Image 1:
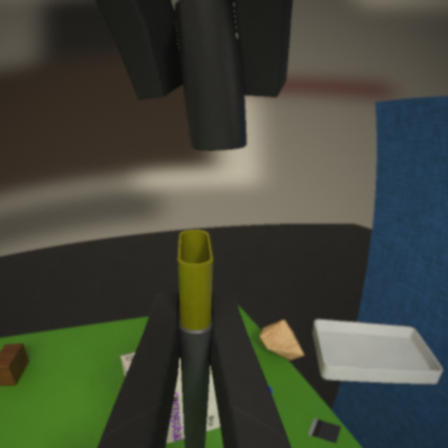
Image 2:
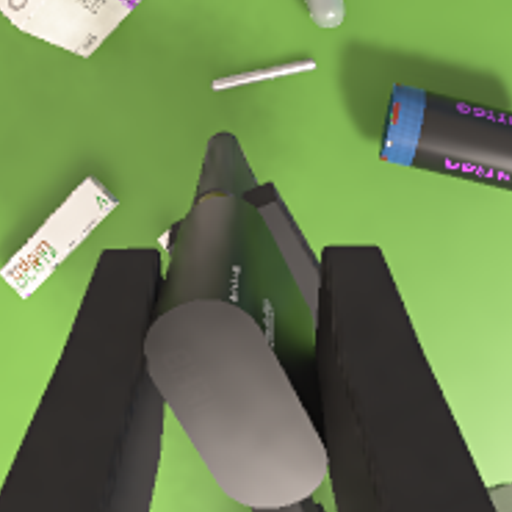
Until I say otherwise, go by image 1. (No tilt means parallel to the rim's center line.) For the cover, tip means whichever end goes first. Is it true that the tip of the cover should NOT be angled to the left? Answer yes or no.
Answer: no
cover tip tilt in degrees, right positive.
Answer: 4
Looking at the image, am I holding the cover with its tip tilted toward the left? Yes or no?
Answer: No
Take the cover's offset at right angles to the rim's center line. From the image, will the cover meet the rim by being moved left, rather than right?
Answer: Yes
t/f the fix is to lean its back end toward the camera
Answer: false
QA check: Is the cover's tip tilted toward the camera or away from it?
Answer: The tip is tilted 4° away from the camera.
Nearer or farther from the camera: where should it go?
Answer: nearer
